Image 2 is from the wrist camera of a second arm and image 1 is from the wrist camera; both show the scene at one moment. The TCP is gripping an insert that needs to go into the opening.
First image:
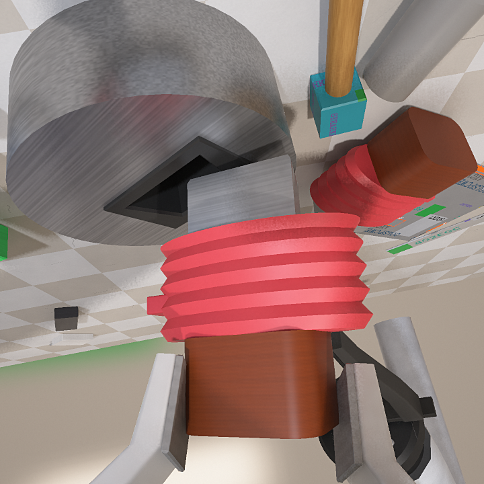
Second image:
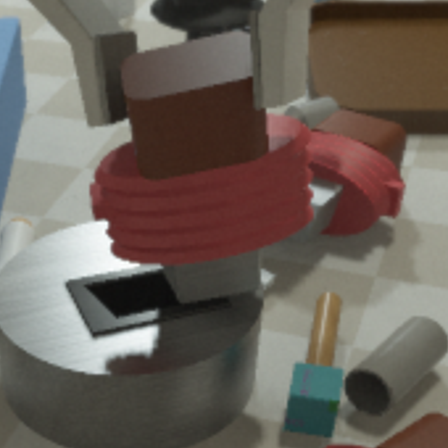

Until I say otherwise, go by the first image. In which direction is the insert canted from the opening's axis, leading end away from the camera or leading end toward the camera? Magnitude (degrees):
Toward, 6°
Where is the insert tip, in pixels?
(248, 178)
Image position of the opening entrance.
(185, 192)
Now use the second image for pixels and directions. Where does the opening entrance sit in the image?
(146, 291)
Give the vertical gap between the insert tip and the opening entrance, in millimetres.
3.2 mm
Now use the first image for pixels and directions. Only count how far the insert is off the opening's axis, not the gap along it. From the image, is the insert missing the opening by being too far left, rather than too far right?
No
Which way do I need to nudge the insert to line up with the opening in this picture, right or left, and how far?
Left, 19.1 mm
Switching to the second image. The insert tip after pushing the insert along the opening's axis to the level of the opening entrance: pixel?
(215, 289)
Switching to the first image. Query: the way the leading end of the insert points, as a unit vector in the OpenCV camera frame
[-0.05, -0.96, 0.26]
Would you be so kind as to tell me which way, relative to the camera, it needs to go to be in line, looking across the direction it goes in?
Away from the camera
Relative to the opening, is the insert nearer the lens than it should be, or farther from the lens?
Nearer
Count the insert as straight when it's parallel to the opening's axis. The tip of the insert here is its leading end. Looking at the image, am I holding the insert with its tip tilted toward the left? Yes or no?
No
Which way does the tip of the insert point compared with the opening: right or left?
Right
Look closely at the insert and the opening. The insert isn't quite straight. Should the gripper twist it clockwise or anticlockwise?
anticlockwise
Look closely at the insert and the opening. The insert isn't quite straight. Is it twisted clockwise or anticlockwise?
clockwise
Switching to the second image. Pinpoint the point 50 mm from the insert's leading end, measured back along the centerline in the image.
(196, 123)
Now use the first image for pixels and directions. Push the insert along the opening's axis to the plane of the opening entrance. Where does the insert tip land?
(246, 168)
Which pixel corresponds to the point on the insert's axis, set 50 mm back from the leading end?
(260, 360)
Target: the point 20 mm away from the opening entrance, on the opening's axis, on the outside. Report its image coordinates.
(194, 253)
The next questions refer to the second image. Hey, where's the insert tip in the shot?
(216, 280)
